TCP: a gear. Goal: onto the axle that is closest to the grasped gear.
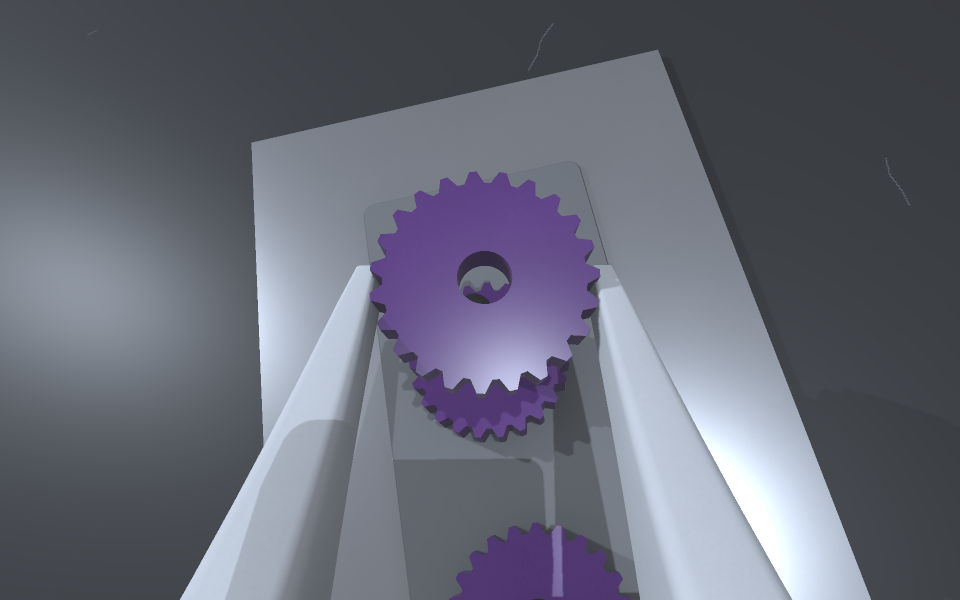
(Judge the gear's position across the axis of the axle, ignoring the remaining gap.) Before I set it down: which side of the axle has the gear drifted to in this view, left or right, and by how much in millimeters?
Right, 5.2 millimeters
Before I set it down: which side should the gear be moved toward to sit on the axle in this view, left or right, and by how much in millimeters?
Left, 5.2 millimeters
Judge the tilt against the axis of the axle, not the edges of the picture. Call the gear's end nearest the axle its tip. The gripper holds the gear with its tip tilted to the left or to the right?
The tip is tilted to the left.
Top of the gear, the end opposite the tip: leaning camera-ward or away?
Camera-ward
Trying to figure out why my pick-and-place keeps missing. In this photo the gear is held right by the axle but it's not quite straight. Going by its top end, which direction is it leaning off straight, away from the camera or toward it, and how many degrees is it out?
Toward the camera, 9°
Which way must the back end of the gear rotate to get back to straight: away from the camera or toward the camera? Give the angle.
Away from the camera, 9°
